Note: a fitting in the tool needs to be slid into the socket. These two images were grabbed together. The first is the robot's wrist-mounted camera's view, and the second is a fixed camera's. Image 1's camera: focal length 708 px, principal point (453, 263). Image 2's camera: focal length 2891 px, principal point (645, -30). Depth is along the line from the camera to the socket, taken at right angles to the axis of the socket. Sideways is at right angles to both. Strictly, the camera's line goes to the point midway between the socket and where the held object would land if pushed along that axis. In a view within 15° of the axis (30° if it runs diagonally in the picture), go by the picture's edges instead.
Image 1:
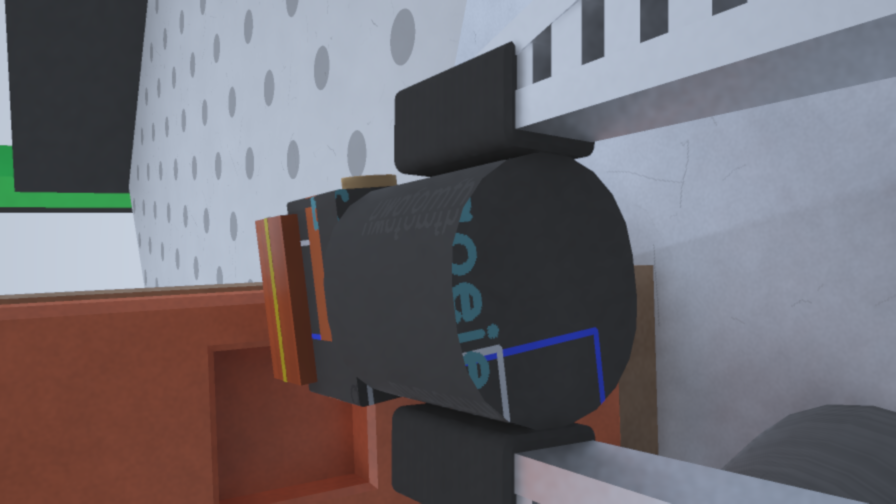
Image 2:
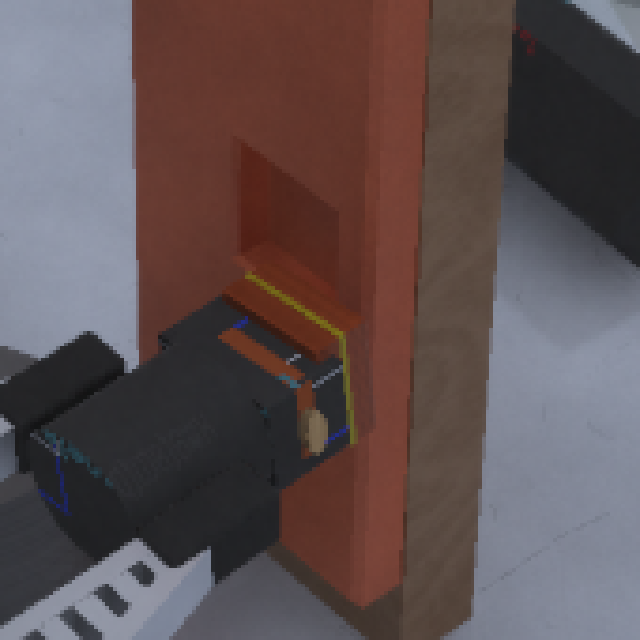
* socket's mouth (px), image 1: (298, 422)
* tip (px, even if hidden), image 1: (333, 288)
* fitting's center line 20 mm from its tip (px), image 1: (407, 289)
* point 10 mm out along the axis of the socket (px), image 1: (322, 435)
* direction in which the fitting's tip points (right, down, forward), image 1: [-0.57, 0.03, 0.82]
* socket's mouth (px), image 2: (283, 236)
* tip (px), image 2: (325, 341)
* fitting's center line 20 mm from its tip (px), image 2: (220, 411)
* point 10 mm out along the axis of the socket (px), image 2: (231, 264)
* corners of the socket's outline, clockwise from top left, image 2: (235, 140), (334, 214), (331, 332), (234, 257)
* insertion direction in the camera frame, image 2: [0.69, -0.36, 0.63]
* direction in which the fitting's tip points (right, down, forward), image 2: [0.68, -0.42, 0.60]
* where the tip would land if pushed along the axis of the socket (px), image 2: (369, 316)
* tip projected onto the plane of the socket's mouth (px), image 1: (312, 287)
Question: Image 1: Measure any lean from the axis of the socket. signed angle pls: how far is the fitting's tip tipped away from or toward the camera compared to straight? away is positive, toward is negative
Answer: -3°
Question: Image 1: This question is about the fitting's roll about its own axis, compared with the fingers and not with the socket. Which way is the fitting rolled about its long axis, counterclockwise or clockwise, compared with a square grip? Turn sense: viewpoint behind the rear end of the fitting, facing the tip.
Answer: counterclockwise
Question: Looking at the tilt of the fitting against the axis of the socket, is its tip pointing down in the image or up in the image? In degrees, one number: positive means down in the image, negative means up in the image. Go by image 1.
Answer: 3
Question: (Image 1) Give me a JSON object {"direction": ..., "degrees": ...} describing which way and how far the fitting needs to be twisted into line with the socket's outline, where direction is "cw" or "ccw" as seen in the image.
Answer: {"direction": "cw", "degrees": 5}
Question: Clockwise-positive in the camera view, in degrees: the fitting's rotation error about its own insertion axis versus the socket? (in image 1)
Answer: -5°
